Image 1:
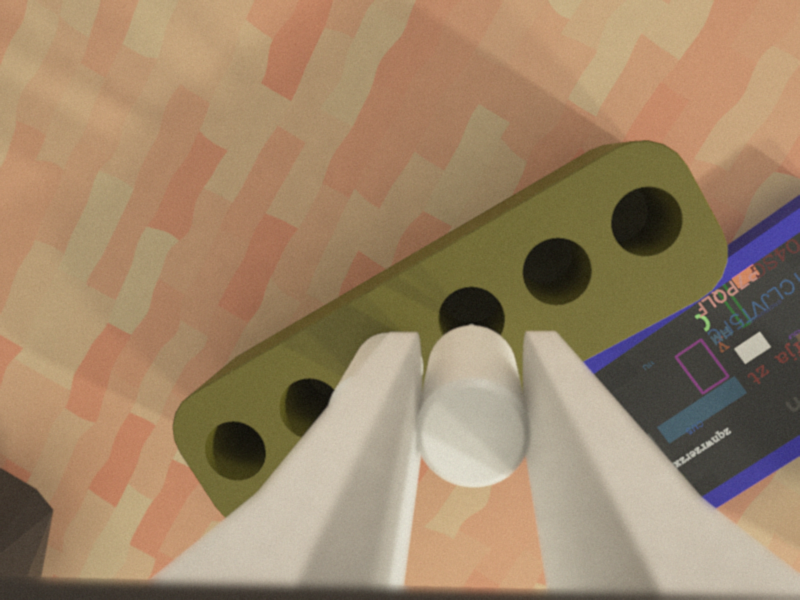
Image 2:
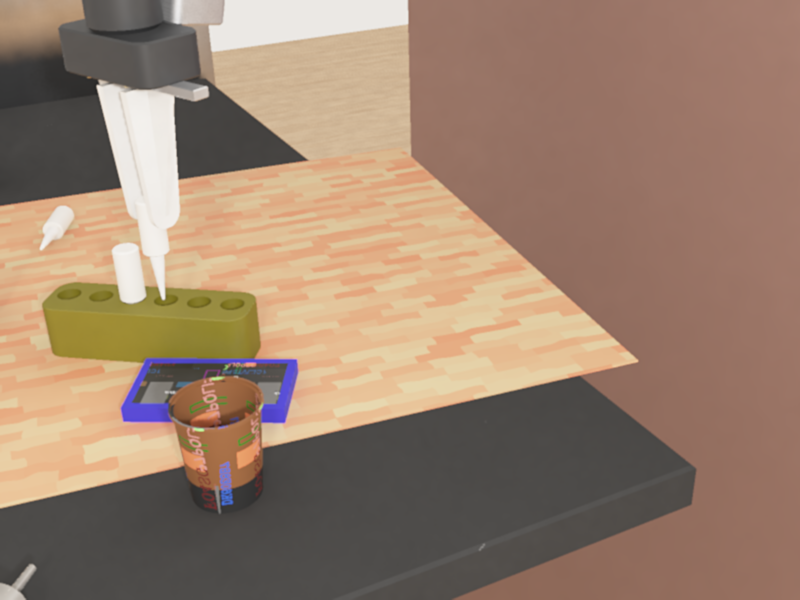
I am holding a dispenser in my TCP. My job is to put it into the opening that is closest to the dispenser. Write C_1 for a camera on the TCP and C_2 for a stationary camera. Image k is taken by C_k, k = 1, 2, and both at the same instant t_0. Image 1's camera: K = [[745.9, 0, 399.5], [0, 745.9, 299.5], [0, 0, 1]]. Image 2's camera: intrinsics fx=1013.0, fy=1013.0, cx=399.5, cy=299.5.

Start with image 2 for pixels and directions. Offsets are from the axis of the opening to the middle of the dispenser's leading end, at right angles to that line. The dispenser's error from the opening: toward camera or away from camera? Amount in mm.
Toward camera, 1.0 mm.

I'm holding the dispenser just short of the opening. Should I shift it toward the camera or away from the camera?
I should shift it away from the camera.

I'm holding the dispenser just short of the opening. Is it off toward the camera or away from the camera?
It's off toward the camera.

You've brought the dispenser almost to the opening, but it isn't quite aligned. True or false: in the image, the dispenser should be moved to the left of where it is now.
False
